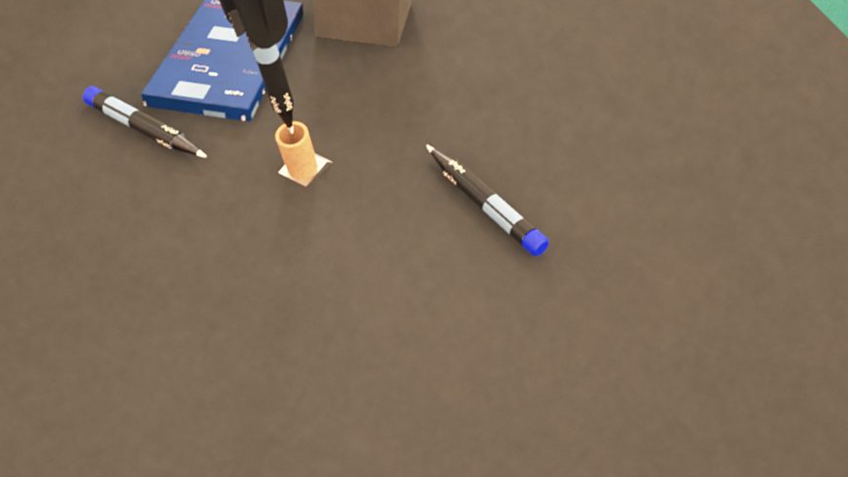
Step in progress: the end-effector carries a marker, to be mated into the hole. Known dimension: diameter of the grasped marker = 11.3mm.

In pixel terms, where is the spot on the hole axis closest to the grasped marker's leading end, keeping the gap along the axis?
(290, 131)
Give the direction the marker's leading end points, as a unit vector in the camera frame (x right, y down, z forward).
[0.10, 0.52, 0.85]
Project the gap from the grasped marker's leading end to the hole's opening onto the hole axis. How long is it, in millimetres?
3 mm
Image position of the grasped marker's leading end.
(291, 132)
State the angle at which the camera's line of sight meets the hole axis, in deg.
41°
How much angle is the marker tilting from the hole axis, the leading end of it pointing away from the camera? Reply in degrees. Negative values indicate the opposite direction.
0
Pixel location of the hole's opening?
(291, 134)
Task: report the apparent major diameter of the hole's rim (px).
26 px
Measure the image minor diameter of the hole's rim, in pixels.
20 px
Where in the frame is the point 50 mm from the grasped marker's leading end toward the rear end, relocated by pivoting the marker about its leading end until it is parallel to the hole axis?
(270, 65)
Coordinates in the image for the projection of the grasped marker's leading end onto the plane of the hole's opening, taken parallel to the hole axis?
(292, 135)
